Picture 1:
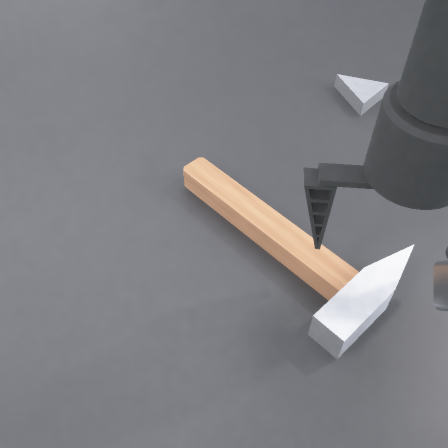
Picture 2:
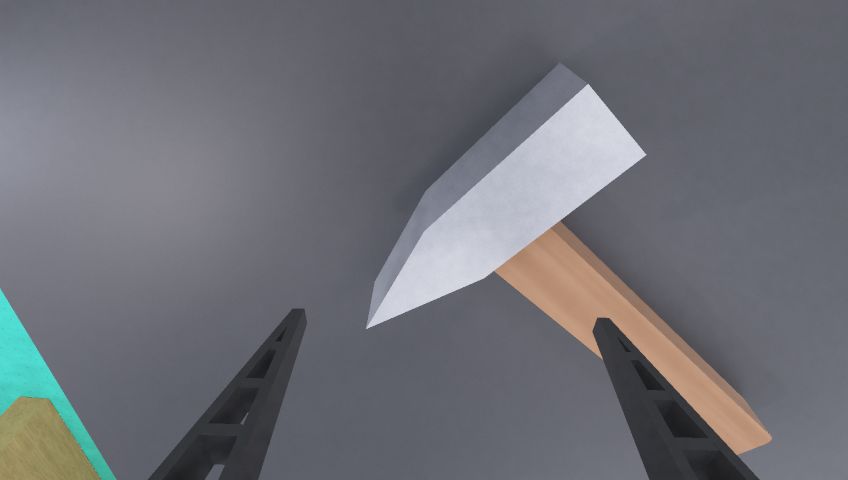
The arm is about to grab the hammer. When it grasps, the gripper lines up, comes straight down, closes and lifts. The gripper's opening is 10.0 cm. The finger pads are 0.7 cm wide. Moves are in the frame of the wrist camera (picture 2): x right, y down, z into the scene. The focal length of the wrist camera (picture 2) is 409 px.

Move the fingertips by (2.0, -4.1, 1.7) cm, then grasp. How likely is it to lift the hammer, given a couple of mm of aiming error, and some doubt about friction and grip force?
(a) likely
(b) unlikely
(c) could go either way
c
